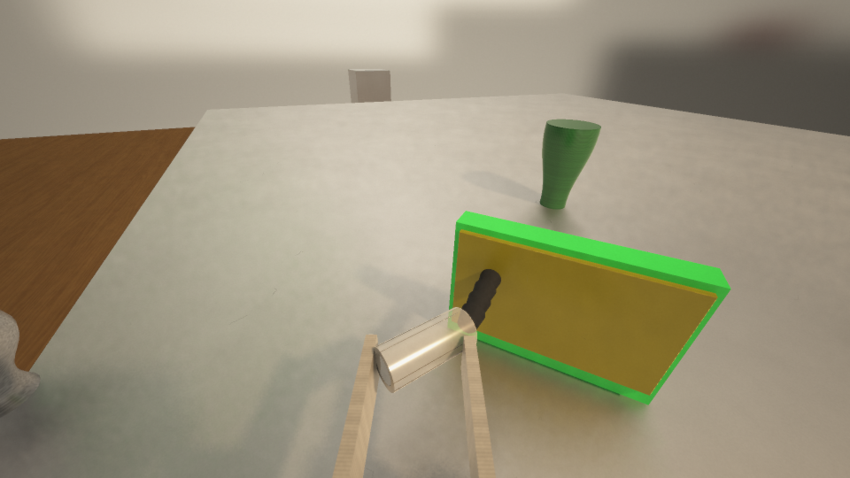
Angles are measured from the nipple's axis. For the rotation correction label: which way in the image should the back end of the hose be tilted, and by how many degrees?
Right, 28.8°

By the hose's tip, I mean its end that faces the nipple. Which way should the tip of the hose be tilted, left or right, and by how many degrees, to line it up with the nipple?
Left, 28.8 degrees

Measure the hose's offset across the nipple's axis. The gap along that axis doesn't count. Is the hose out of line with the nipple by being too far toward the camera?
Yes
